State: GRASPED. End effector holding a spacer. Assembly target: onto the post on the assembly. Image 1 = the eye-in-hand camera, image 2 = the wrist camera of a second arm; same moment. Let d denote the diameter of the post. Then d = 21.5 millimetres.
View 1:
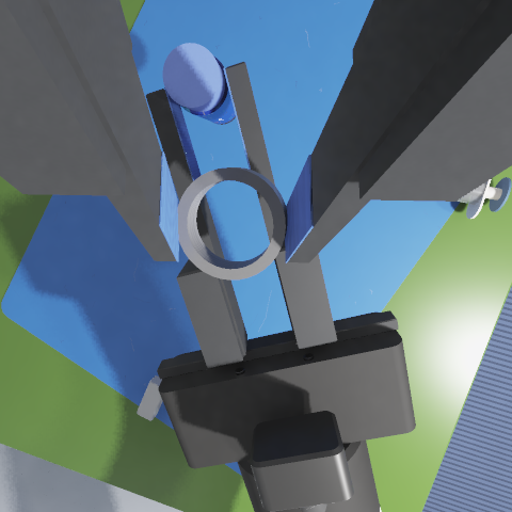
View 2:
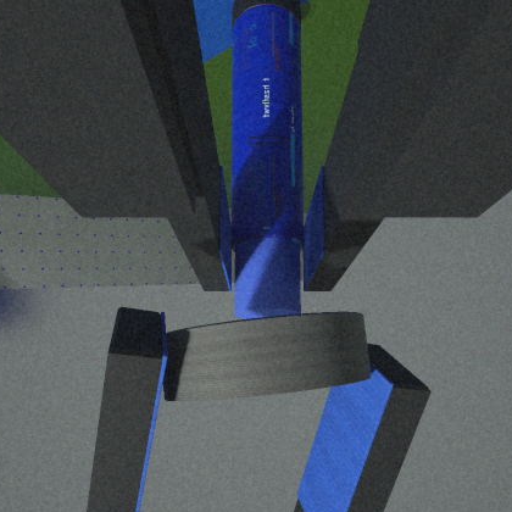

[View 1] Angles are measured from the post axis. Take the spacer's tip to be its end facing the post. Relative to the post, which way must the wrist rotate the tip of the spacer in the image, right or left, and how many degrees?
Left, 7 degrees
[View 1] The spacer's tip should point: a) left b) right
a
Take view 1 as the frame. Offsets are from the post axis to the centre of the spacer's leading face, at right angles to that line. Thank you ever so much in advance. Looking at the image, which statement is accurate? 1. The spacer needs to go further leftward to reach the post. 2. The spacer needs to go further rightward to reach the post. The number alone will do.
1
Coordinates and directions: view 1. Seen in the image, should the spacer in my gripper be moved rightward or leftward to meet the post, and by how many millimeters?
Leftward, 17.6 mm
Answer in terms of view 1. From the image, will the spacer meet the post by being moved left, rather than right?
Yes
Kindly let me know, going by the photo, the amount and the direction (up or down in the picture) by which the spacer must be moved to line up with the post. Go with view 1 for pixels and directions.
Up, 51.9 mm
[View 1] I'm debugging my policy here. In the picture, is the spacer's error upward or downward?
Downward
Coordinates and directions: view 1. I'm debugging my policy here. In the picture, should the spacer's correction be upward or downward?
Upward
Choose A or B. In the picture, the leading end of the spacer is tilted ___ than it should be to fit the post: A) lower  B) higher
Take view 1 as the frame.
A
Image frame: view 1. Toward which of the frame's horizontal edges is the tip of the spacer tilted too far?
Toward the bottom edge
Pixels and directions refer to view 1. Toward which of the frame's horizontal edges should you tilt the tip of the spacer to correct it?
Toward the top edge
